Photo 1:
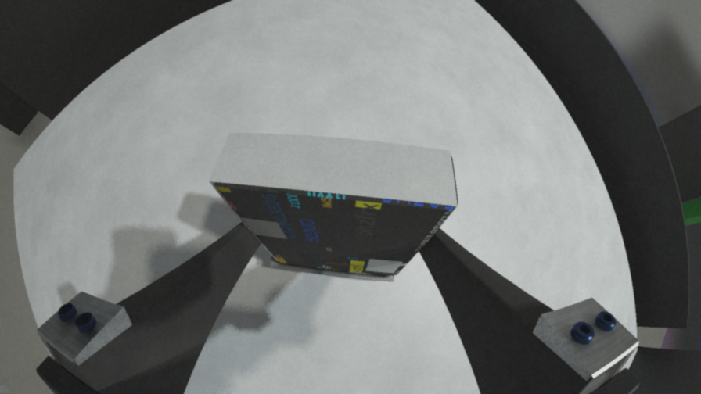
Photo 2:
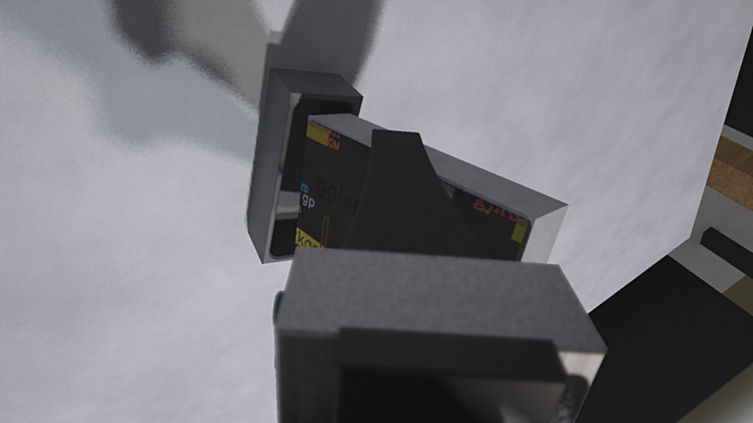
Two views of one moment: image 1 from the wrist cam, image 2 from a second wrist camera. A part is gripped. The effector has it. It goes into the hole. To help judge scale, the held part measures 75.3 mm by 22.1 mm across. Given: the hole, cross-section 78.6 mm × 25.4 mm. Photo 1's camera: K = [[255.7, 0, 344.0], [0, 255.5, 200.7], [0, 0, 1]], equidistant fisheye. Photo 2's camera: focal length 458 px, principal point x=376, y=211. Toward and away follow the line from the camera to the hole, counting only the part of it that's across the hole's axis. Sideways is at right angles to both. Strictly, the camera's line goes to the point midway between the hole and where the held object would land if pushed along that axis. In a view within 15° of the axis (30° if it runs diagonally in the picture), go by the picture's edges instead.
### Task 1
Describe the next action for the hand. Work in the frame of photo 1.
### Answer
Tilt the part's rear end 8° to the right and 16° toward the bottom of the picture, pivoting on its leading end. Then push it straight in.

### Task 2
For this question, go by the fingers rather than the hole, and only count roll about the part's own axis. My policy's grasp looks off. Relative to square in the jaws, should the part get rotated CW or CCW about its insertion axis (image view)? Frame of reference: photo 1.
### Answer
CCW

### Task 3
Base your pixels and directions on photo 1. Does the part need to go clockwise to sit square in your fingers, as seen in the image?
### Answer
No
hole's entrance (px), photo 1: x=335, y=252
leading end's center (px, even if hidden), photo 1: x=338, y=253
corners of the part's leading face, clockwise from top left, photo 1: x=284, y=231, x=399, y=244, x=397, y=274, x=277, y=260
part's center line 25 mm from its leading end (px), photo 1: x=337, y=240
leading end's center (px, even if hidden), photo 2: x=318, y=203
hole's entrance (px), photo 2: x=309, y=186
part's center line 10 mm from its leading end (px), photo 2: x=334, y=213
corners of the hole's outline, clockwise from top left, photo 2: x=296, y=99, x=356, y=103, x=319, y=252, x=269, y=259
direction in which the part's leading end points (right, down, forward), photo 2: [-0.70, -0.40, 0.59]
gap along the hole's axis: 11.8 mm
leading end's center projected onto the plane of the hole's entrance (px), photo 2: x=308, y=188
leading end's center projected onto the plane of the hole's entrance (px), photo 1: x=336, y=253

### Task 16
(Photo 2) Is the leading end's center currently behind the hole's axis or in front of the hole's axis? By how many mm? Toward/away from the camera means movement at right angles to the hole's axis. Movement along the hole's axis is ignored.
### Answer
0.3 mm behind
